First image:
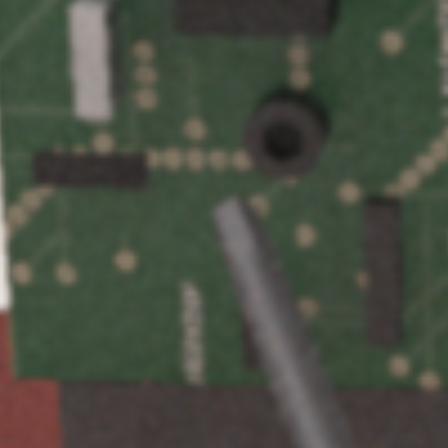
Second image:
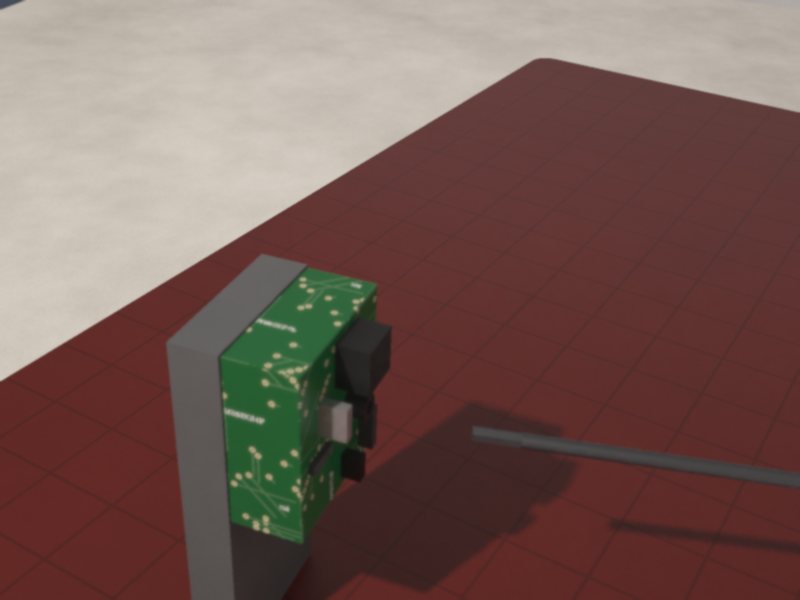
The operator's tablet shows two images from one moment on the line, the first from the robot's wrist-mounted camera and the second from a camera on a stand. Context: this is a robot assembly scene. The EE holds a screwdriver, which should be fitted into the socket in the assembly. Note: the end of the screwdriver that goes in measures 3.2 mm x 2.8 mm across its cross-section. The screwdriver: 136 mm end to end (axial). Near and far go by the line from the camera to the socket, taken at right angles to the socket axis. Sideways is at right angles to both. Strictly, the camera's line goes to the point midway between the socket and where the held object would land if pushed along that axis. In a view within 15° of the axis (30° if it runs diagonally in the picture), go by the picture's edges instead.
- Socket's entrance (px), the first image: (282, 141)
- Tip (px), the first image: (235, 219)
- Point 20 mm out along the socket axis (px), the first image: (239, 217)
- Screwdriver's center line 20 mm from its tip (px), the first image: (279, 331)
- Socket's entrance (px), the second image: (369, 407)
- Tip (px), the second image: (472, 433)
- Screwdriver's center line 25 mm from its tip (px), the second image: (595, 451)
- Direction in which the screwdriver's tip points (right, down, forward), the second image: [-0.99, -0.14, 0.02]
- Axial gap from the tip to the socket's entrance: 22 mm
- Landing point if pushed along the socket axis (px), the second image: (369, 405)
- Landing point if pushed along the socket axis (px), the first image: (283, 135)
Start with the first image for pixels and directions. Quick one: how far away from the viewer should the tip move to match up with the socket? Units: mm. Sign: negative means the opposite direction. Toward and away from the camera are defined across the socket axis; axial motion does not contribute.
0
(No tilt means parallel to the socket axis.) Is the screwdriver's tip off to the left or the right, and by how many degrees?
The left, 16°
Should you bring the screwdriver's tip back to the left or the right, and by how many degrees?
The right, 16°
